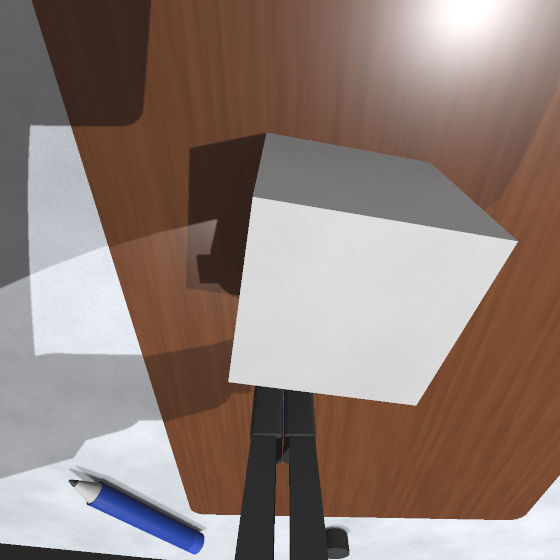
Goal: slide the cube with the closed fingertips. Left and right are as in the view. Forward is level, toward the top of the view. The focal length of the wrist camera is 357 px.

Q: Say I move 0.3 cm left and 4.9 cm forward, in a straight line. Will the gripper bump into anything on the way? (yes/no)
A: yes

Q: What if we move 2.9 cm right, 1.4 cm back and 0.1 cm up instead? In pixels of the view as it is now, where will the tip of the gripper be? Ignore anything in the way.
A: [359, 421]

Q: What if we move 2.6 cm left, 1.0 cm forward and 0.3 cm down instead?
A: [212, 367]
